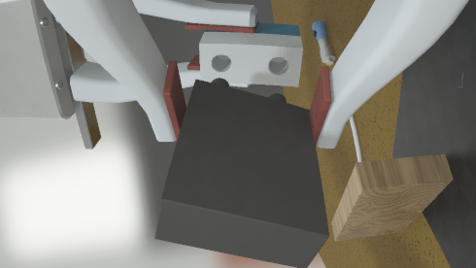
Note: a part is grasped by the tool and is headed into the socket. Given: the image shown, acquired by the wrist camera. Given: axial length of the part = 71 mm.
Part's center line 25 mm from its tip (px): (246, 129)

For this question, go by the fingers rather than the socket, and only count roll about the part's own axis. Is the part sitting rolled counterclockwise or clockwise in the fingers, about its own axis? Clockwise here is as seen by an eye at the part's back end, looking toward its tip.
Clockwise
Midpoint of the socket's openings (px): (250, 64)
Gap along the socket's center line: 11.9 mm
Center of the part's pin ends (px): (248, 92)

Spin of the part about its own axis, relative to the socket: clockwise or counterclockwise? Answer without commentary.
Clockwise

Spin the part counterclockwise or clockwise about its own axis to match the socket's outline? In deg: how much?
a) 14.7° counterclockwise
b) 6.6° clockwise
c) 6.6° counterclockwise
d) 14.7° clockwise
a

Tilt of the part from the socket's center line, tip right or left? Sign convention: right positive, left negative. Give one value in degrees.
-1.0

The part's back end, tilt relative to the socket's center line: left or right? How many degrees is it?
Right, 1.0°
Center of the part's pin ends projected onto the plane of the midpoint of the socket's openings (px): (250, 79)
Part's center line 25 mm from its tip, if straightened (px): (245, 129)
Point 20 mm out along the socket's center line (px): (247, 88)
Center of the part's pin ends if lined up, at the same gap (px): (248, 77)

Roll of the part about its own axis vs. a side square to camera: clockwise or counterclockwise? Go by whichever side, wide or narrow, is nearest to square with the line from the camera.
Clockwise

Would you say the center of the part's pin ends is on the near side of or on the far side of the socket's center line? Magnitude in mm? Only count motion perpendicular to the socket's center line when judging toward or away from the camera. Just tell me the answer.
Far side, 6.4 mm
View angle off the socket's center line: 24.5°
